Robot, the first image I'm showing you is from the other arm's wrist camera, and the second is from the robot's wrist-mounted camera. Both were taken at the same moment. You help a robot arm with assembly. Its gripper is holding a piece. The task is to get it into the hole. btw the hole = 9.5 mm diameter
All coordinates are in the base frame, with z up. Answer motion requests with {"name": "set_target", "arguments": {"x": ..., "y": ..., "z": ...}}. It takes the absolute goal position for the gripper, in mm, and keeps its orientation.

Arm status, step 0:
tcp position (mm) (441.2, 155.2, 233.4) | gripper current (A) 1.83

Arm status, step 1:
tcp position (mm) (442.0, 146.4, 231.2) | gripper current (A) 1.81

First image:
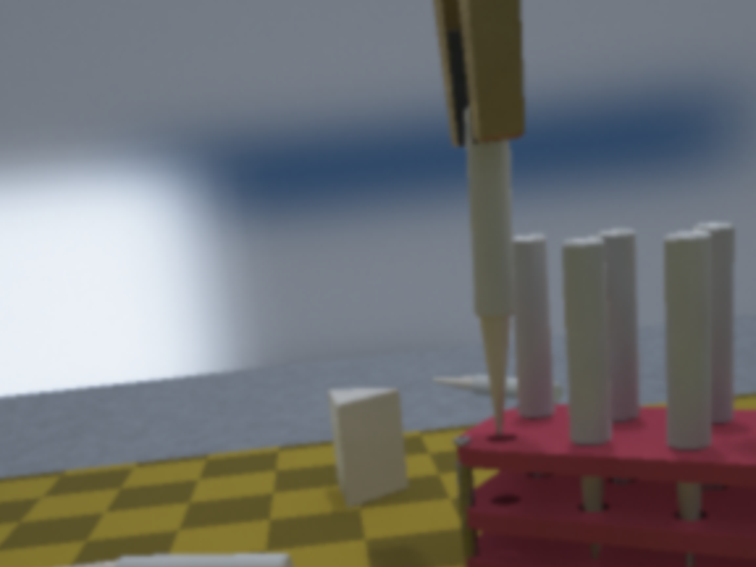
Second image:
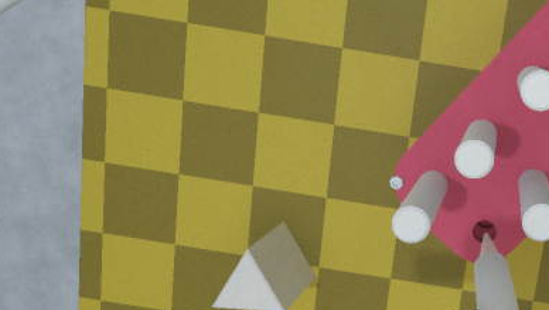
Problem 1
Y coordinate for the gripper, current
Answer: 146.4 mm
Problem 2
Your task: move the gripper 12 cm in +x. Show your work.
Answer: Now at (442.0, 146.4, 231.2)
Move by (120.0, 0.0, 0.0)
x: 442.0 + 120.0 = 562.0
y: 146.4 + 0.0 = 146.4
z: 231.2 + 0.0 = 231.2
=> {"name": "set_target", "arguments": {"x": 562.0, "y": 146.4, "z": 231.2}}
